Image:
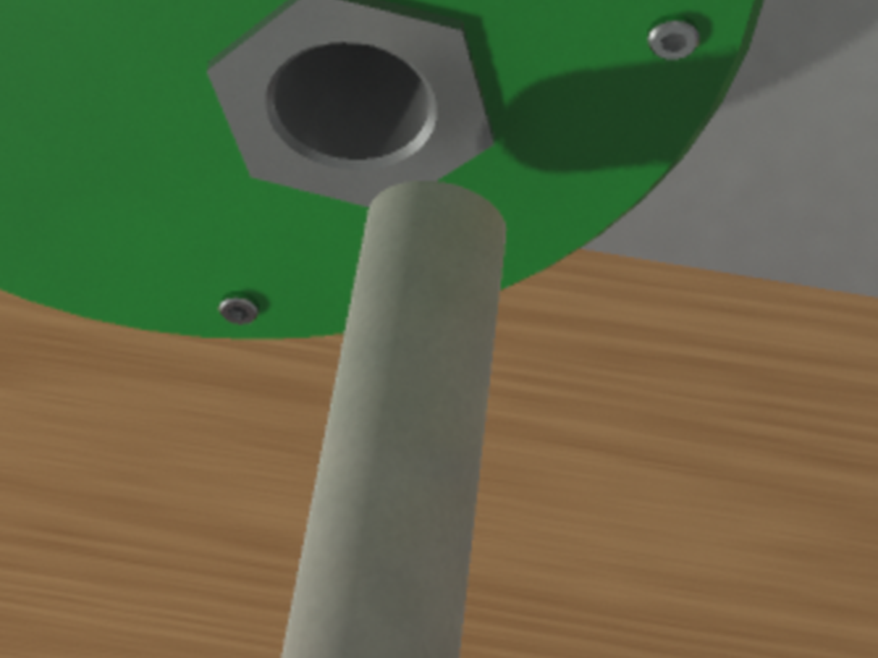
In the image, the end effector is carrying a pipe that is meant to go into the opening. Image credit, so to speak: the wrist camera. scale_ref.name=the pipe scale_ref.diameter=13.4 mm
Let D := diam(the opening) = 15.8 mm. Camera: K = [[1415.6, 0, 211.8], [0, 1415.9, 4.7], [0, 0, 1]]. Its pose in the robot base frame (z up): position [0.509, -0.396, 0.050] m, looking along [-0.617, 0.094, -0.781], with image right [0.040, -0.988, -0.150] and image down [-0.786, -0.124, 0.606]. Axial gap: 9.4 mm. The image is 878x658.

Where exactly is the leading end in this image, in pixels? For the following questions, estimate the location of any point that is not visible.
[436, 224]
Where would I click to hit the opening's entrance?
[350, 108]
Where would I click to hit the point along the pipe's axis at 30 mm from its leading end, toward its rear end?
[392, 513]
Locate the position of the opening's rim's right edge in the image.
[428, 114]
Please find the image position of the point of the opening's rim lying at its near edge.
[353, 47]
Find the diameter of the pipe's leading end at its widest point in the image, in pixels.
139 px
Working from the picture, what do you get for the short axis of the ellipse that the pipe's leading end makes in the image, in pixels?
82 px
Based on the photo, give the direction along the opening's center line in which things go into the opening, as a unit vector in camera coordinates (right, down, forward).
[0.15, -0.61, 0.78]
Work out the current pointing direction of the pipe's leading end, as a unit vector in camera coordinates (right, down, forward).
[0.23, -0.69, 0.68]
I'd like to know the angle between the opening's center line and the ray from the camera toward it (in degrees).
42°
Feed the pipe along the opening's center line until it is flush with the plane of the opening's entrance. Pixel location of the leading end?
[439, 157]
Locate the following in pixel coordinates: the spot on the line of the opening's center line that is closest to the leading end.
[343, 173]
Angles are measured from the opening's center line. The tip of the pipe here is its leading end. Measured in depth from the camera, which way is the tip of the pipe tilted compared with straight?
Toward the camera
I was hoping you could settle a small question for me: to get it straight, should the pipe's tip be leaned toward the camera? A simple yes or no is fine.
No
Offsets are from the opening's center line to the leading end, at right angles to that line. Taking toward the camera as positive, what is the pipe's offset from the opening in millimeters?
-5.8 mm
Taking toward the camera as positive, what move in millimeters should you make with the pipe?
5.8 mm
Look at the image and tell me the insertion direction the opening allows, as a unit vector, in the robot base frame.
[0.00, 0.00, -1.00]
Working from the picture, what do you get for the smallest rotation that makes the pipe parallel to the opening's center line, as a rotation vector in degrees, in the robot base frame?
[4, 8, 0]
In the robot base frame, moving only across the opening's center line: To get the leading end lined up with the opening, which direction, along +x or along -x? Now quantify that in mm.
+x, 5.1 mm
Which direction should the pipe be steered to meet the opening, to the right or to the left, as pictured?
It should be steered to the left.
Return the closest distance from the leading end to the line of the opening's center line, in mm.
10.9 mm
